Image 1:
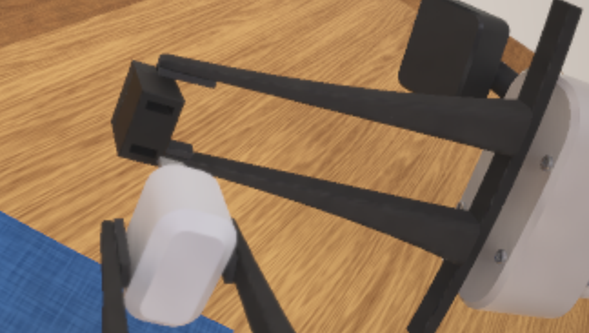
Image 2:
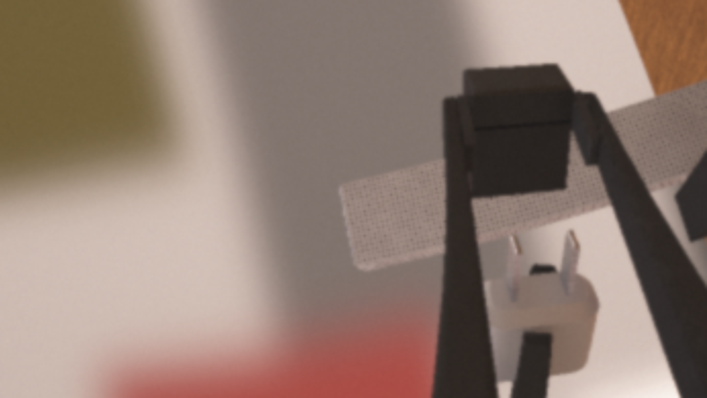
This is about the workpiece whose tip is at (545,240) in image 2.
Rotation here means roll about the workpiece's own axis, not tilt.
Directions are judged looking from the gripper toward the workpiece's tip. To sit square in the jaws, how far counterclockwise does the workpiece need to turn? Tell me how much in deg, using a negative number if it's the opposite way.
17
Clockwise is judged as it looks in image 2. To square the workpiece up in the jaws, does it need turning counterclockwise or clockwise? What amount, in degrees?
17 degrees clockwise
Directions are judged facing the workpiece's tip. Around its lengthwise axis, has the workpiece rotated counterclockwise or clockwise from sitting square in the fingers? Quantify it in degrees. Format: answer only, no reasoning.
17 degrees counterclockwise
